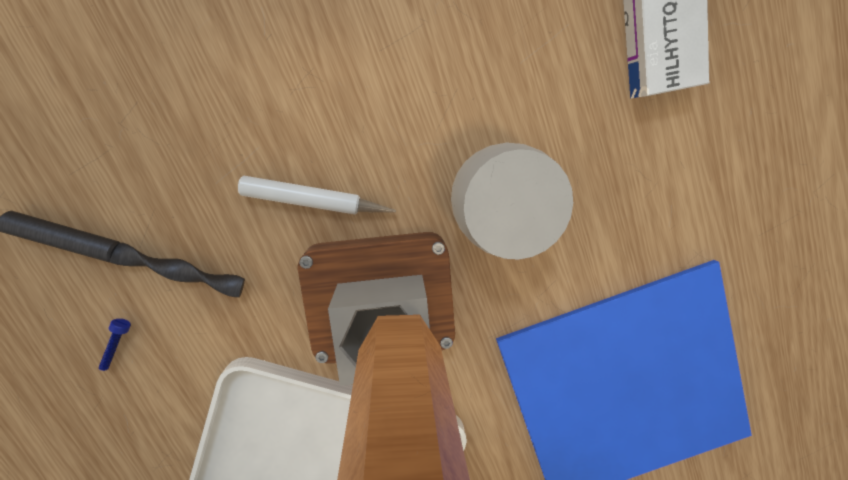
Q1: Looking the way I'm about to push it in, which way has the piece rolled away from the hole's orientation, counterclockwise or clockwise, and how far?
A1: Clockwise, 5°.

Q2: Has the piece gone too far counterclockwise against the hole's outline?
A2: No

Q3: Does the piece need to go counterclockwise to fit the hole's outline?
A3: Yes

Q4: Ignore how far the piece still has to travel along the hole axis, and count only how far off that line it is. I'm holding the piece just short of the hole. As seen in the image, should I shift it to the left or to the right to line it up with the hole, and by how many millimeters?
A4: To the left, 8 mm
